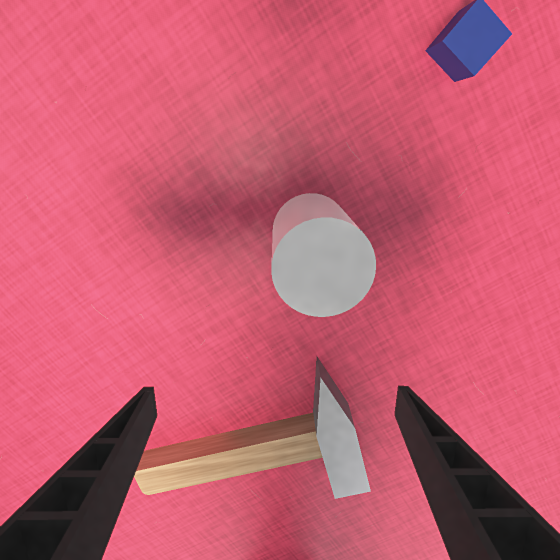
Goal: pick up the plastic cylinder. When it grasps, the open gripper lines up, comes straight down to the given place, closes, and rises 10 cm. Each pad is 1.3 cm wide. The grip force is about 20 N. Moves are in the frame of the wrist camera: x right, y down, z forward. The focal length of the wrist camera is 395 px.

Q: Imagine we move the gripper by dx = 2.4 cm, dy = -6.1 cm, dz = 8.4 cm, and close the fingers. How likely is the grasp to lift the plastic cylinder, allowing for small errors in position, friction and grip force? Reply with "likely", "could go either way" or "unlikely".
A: likely

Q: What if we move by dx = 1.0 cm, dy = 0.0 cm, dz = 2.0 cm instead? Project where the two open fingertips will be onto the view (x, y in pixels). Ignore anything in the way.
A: (193, 386) and (405, 386)

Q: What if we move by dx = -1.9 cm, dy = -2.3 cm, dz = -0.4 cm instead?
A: (101, 343) and (348, 343)

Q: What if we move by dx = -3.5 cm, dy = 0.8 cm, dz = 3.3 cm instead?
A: (103, 396) and (301, 395)

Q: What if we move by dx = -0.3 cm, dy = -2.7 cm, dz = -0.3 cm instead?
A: (143, 330) and (389, 330)

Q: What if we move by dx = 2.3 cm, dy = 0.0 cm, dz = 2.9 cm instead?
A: (227, 381) and (429, 381)

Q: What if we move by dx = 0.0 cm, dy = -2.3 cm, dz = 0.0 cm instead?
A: (155, 340) and (396, 340)

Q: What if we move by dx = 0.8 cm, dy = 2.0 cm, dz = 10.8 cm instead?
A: (220, 382) and (360, 381)

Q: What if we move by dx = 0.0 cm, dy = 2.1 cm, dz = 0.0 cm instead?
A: (155, 456) and (396, 454)
